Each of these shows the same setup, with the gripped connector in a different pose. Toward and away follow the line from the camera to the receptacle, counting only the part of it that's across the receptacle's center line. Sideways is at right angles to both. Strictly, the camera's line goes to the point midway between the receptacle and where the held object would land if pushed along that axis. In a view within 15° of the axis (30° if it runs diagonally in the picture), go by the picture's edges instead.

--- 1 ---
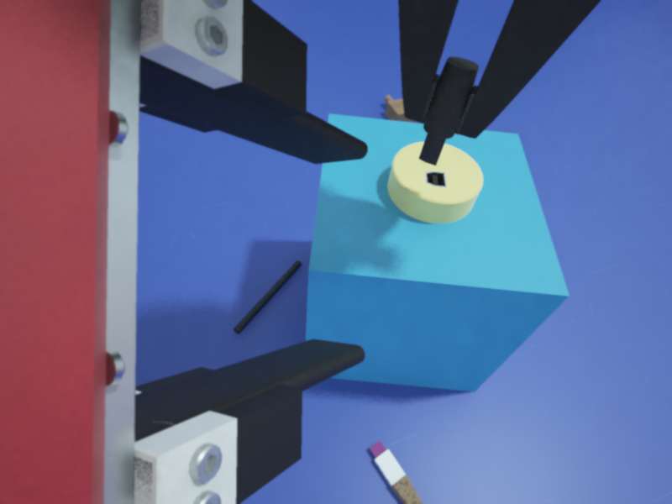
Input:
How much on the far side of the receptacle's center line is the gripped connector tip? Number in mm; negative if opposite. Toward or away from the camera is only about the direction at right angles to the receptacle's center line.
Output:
-11.0
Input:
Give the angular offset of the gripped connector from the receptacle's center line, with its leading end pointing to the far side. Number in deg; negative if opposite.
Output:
-9
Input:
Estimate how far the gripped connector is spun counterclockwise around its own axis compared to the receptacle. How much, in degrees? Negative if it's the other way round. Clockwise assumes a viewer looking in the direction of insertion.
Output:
-16

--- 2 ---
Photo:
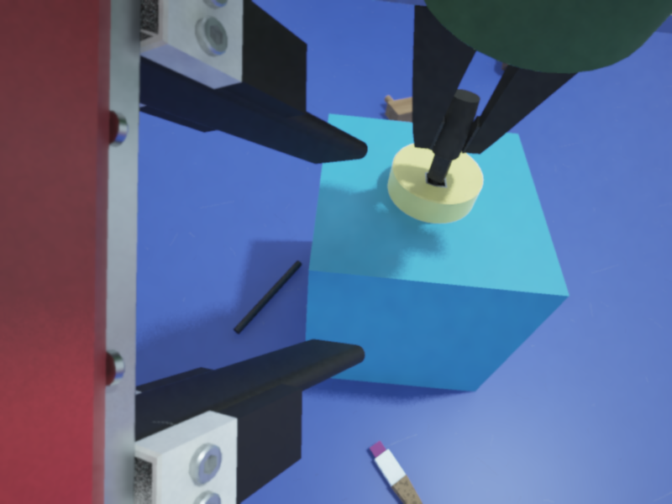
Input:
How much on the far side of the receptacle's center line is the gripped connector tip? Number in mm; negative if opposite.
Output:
0.1
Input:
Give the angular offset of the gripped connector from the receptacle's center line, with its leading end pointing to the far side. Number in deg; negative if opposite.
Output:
-8
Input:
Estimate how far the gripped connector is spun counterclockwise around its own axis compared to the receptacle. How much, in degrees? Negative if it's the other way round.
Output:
-25

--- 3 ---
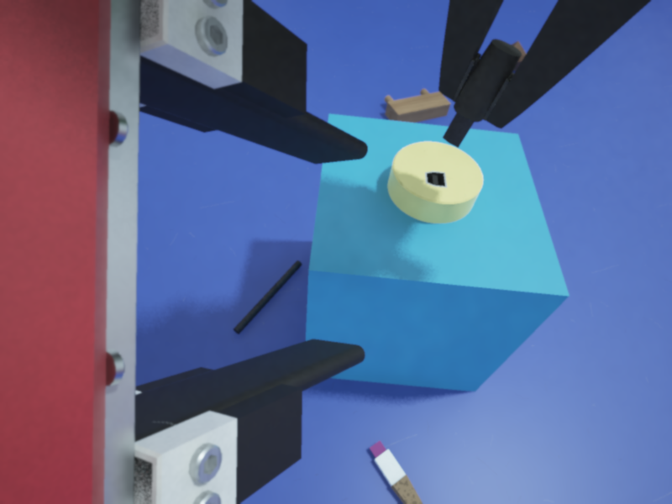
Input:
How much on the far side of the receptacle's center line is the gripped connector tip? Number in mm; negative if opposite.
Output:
-2.3
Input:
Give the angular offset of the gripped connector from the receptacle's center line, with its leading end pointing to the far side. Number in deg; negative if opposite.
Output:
-8
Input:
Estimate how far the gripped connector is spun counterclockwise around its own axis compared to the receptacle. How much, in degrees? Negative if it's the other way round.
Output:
-22

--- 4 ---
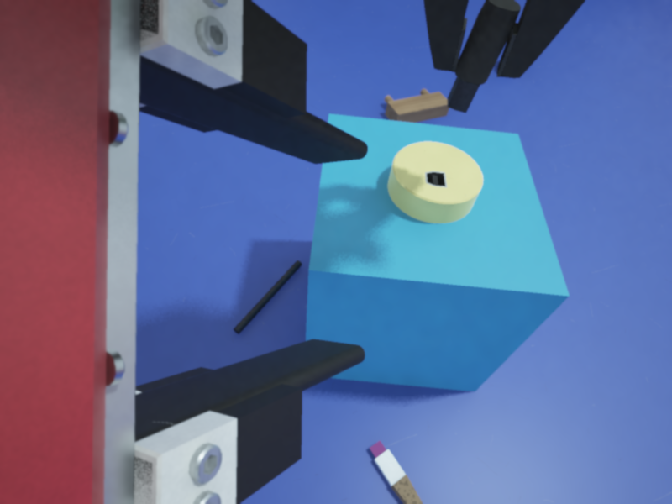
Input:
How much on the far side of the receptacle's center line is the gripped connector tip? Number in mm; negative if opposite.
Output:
2.9
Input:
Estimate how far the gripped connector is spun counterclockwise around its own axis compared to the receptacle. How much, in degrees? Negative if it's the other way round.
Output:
-5

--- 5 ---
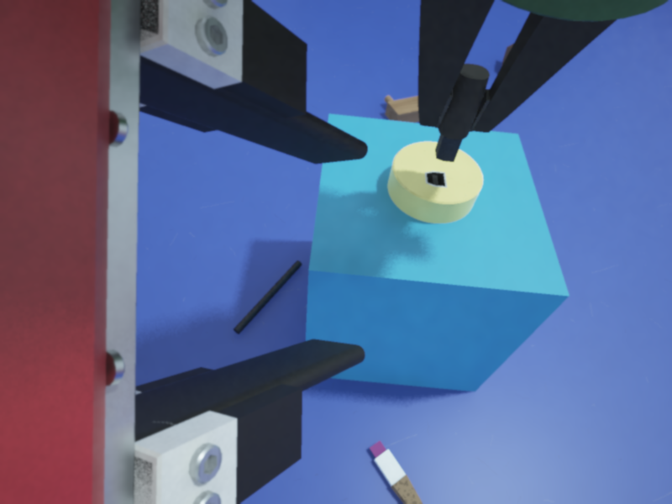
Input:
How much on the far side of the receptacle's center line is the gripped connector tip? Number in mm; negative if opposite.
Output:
0.0
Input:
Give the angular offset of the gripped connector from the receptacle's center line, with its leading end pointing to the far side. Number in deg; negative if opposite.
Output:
0
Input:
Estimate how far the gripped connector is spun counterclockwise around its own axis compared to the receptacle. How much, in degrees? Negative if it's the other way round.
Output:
0

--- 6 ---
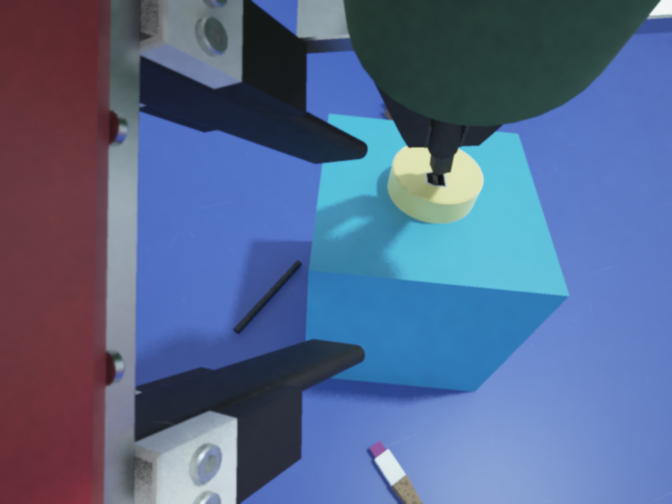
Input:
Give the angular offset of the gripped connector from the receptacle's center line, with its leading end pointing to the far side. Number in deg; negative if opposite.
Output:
13
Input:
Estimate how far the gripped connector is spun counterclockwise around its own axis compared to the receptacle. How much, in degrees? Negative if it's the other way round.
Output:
16

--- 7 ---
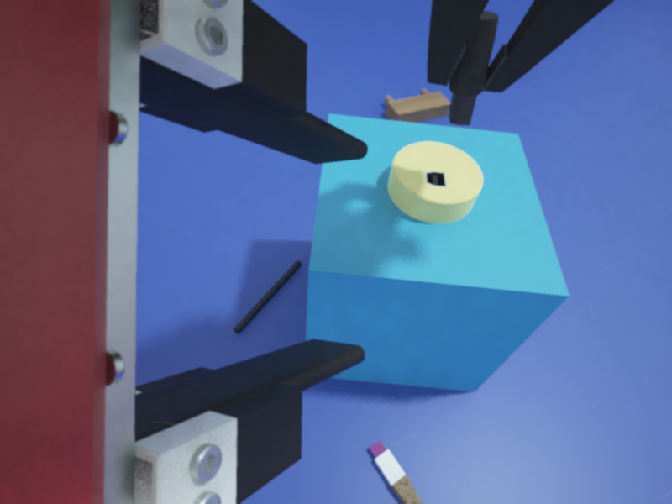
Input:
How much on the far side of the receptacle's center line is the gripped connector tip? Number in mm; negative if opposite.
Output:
1.9
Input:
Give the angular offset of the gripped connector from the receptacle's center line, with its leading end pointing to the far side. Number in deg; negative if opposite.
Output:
-6
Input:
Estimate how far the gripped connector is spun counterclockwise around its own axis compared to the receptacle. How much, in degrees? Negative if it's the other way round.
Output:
1
